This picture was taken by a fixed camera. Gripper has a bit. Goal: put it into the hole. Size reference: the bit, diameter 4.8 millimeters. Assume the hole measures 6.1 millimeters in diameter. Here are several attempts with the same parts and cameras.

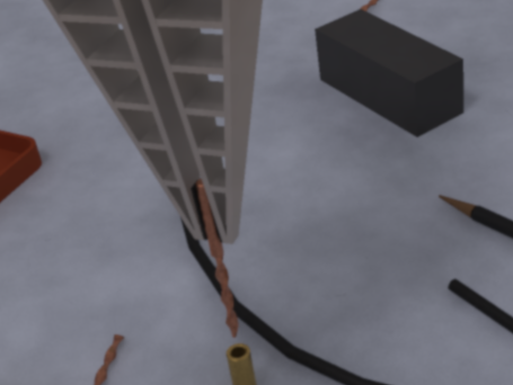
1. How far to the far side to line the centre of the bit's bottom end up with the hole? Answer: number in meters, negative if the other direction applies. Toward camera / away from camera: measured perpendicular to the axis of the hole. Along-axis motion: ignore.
0.0000
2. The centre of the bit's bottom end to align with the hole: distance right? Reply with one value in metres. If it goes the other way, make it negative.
0.0000
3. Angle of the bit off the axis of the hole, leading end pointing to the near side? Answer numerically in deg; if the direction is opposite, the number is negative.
0
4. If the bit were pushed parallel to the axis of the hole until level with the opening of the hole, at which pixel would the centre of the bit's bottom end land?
(237, 351)
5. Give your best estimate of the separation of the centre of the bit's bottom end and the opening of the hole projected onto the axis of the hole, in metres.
0.0098 m

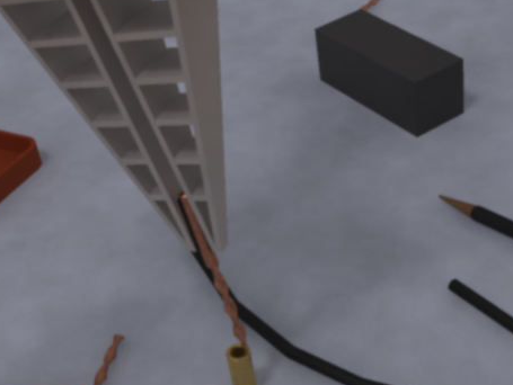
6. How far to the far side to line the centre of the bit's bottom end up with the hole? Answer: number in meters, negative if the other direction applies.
-0.0006
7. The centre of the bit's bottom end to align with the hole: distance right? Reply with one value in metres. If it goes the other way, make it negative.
-0.0029
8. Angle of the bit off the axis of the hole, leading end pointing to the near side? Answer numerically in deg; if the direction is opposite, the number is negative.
+6
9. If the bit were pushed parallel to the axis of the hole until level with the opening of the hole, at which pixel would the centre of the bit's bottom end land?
(245, 348)
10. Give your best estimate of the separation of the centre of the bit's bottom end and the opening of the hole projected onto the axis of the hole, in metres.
0.0024 m

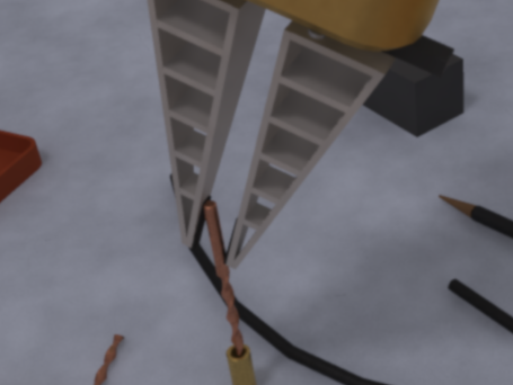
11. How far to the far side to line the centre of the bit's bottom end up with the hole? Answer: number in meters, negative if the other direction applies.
+0.0004
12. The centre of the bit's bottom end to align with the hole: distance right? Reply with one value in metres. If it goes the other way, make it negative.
-0.0005
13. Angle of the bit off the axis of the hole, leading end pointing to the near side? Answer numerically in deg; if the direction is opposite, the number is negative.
0
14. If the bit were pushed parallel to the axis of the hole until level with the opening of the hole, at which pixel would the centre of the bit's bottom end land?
(239, 351)
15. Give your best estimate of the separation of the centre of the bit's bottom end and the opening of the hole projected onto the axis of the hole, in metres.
0.0005 m

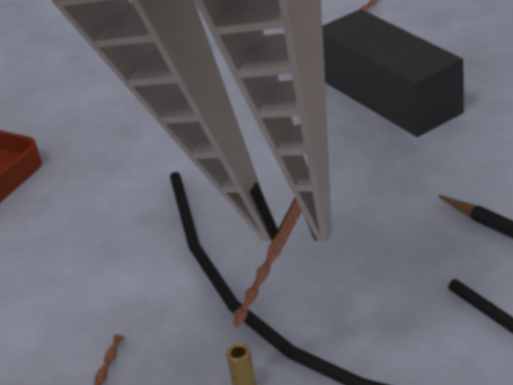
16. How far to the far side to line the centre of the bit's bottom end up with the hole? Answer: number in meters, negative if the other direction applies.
-0.0033
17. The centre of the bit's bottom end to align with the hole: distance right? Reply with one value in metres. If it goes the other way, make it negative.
-0.0014
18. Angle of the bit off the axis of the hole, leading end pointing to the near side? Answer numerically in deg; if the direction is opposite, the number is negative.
-8
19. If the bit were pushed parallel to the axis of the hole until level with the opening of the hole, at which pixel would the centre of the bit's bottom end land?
(240, 344)
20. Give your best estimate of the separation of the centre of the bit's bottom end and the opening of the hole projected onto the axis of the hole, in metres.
0.0119 m

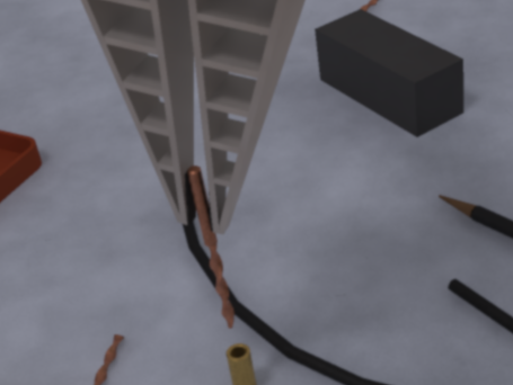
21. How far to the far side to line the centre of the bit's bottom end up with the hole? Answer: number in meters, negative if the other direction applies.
+0.0010
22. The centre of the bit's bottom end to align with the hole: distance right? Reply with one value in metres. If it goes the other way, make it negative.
+0.0008
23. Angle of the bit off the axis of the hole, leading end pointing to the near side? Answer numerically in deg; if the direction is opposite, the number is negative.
+1
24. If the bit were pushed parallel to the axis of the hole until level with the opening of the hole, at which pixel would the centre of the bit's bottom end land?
(236, 353)
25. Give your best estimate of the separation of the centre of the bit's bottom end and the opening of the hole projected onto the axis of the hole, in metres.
0.0158 m
